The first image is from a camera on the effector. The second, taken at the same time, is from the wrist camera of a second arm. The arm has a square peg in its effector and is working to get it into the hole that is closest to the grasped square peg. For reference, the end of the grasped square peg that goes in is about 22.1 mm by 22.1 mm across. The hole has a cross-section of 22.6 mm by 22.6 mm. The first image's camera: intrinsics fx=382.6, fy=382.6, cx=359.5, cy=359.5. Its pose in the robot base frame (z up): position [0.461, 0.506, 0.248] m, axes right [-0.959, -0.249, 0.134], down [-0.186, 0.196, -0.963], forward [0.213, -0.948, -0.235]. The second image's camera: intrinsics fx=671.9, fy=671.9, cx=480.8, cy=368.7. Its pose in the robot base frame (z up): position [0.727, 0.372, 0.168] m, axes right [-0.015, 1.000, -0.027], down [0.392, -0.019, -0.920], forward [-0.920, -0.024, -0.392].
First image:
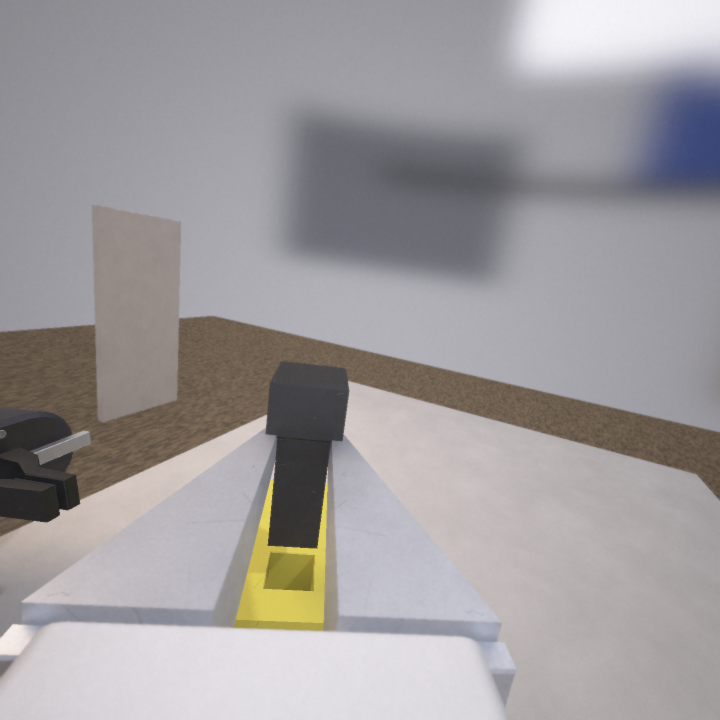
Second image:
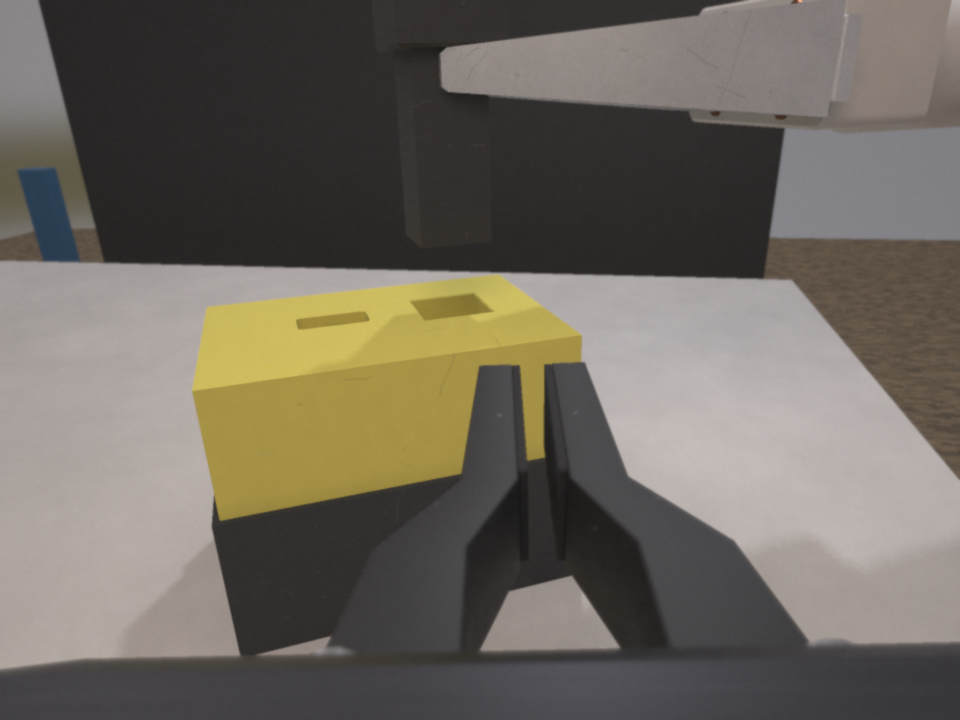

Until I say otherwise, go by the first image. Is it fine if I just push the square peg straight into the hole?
Yes. It's lined up and straight, so slide it straight in.
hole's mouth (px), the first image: (290, 570)
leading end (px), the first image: (294, 530)
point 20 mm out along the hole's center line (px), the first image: (294, 535)
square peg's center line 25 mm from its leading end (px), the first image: (299, 483)
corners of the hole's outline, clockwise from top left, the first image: (270, 551), (314, 554), (312, 590), (263, 588)
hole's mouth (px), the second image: (450, 305)
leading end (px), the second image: (447, 237)
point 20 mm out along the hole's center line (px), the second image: (447, 245)
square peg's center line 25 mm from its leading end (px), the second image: (443, 155)
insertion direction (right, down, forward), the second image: [0.03, 0.92, 0.39]
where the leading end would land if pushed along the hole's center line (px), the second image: (450, 305)
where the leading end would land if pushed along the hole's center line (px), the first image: (290, 570)
